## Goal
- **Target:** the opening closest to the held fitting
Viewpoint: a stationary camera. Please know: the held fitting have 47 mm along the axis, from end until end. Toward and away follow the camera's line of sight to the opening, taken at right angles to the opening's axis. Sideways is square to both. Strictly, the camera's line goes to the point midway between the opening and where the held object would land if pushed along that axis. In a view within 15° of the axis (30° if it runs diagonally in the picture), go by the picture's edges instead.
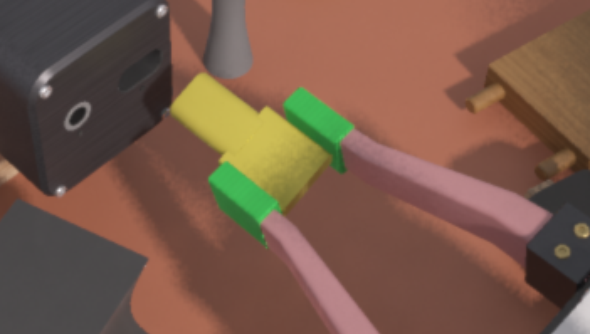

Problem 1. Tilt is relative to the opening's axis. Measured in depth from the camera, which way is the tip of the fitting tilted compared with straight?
Toward the camera
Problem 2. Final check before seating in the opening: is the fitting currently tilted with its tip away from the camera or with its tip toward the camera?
It is tilted with its tip 9° toward the camera.
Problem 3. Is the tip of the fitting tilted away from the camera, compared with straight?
No
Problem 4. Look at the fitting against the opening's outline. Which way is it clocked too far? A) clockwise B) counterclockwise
B
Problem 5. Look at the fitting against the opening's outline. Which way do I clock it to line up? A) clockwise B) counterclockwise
A
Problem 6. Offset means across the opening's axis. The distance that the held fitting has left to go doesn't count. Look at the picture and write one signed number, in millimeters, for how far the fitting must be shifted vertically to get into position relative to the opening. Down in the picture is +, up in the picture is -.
+3.4 mm
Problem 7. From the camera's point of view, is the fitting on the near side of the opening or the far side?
The far side.
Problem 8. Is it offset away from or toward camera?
Away
